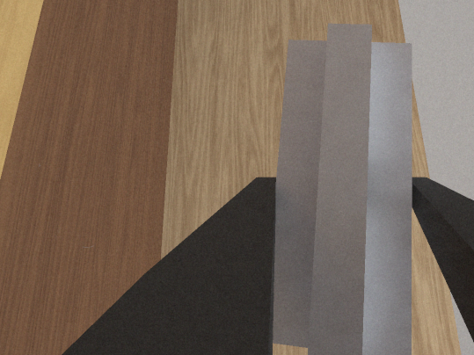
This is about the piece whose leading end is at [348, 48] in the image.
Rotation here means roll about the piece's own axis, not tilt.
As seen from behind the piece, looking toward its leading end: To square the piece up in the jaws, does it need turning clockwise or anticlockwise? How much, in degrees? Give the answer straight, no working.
Clockwise, 7°

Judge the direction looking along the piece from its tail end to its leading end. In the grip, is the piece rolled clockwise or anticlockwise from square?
Anticlockwise

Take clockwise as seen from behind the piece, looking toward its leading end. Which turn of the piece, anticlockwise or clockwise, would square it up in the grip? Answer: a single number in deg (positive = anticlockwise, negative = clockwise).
-7
